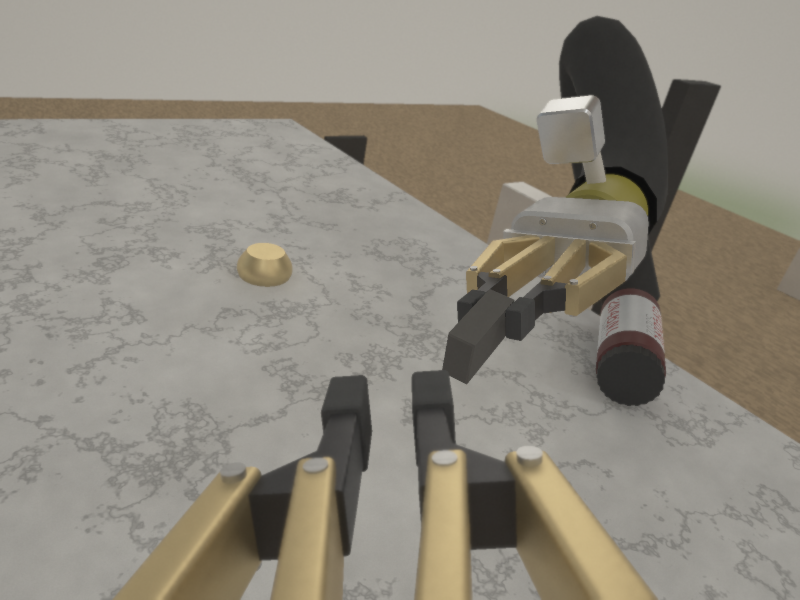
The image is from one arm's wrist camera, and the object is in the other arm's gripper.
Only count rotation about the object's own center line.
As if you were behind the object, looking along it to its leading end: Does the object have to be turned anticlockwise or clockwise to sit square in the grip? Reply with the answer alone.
clockwise
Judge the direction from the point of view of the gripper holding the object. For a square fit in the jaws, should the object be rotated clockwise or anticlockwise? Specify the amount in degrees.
16° clockwise
